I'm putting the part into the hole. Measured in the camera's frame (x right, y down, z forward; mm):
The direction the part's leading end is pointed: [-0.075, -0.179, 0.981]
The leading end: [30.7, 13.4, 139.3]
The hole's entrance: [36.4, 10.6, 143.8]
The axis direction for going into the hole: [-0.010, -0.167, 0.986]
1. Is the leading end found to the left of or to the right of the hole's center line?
left
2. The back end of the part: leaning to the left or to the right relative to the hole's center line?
right
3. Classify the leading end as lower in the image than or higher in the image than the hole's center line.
lower
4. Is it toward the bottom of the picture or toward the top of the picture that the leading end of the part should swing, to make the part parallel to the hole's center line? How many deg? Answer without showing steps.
1° down
